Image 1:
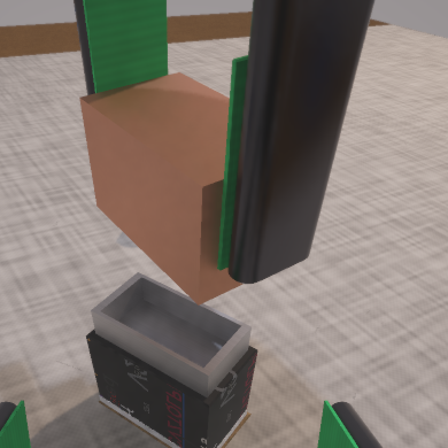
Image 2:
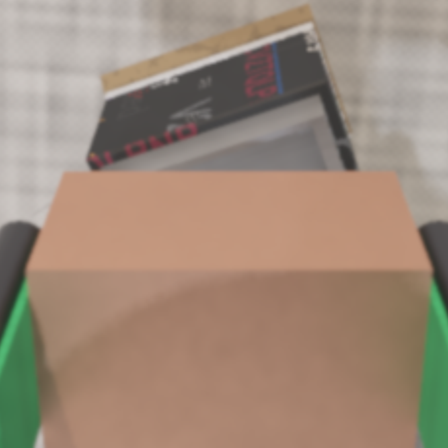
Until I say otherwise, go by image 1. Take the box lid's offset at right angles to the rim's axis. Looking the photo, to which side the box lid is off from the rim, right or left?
Right

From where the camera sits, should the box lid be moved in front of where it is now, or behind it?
in front

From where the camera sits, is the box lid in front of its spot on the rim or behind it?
behind

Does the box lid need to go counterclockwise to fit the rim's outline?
Yes

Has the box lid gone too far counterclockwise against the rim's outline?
No

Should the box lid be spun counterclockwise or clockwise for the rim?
Counterclockwise
